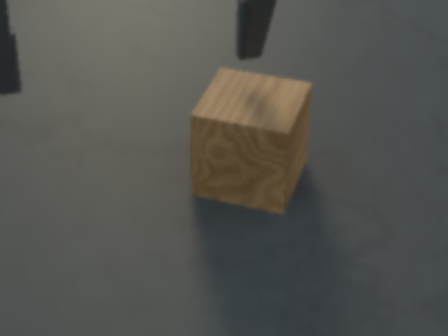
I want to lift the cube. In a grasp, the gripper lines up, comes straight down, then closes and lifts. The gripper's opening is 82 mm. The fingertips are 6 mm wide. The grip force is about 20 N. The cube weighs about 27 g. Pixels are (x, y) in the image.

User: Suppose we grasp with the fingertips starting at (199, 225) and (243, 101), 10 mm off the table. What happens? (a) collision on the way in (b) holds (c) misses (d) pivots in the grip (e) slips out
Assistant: b
